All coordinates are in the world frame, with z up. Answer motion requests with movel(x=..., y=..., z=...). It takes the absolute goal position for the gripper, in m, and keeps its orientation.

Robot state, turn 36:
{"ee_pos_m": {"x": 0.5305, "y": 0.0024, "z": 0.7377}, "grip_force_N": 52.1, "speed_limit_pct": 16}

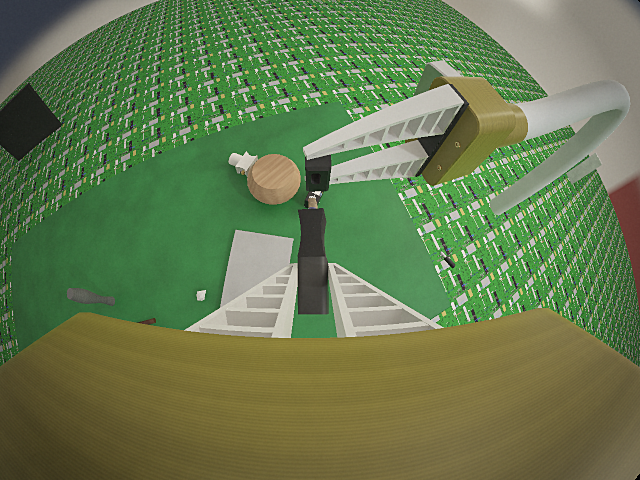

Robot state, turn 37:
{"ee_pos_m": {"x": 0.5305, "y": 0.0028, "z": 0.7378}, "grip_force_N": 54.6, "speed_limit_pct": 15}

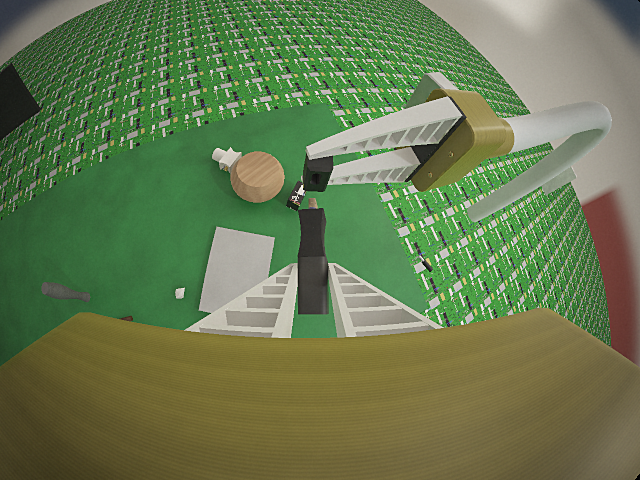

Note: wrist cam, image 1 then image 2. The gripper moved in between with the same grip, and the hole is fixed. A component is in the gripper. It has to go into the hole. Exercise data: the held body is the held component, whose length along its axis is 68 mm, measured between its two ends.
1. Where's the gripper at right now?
{"x": 0.5305, "y": 0.0028, "z": 0.7378}
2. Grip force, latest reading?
54.6 N
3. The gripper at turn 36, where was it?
{"x": 0.5305, "y": 0.0024, "z": 0.7377}
